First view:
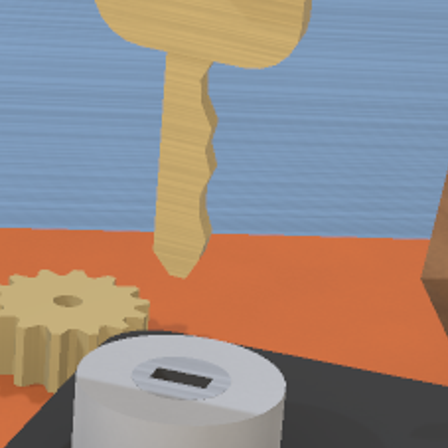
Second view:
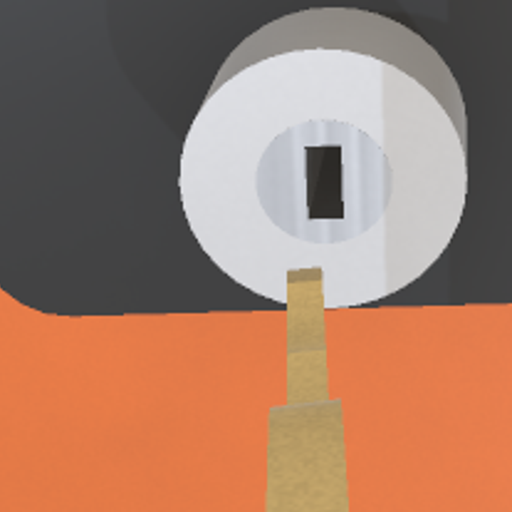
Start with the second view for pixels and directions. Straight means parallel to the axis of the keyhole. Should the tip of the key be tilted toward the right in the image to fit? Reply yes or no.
yes

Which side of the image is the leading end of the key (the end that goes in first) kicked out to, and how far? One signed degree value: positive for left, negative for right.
7°

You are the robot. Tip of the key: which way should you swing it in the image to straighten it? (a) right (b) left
a

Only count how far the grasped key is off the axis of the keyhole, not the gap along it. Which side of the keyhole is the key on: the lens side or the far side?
the far side

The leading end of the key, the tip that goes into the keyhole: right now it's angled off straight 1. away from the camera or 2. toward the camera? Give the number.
1
